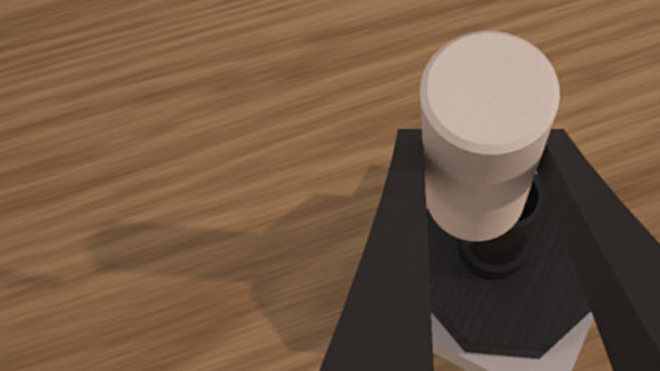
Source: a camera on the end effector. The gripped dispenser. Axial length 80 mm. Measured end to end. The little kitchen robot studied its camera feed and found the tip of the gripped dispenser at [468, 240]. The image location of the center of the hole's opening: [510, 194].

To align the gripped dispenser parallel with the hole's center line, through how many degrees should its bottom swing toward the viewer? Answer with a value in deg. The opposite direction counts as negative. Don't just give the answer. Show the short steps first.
If it were straight, the gripped dispenser would be seen about 18° from end-on
It's seen about 16° from end-on
Its rear end leans 18 - 16 = 2° toward the viewer, so its bottom points away from the viewer
Final answer: 2
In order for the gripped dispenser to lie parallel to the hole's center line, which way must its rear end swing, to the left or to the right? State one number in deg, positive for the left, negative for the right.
-1
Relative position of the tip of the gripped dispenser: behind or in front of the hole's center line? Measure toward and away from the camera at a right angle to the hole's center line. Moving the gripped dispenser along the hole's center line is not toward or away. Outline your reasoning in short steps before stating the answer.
Bottom at [468, 240], hole at [510, 194]
Gap along the axis ≈ 2.8 mm
Pushed straight in, it lands at [467, 243]
Its miss has a component of 59.1 px toward the viewer
Scale that way ≈ 3.75 px/mm
Offset = 59.1 / 3.75 = 15.8 mm
Final answer: In front
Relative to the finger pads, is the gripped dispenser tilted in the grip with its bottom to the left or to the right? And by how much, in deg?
Right, 2°
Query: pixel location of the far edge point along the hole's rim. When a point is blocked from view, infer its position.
[517, 170]
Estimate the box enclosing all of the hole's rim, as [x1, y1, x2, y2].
[481, 168, 538, 221]
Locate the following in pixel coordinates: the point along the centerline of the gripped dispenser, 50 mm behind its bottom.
[479, 165]
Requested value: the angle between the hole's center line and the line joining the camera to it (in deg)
22°
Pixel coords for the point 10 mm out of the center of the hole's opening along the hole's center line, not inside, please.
[515, 180]
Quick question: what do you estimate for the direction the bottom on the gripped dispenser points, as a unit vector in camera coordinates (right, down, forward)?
[0.03, 0.40, 0.91]
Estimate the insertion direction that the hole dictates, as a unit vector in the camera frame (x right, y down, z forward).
[0.00, 0.43, 0.90]
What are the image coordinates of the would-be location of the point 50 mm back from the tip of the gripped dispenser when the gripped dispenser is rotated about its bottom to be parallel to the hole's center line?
[488, 157]
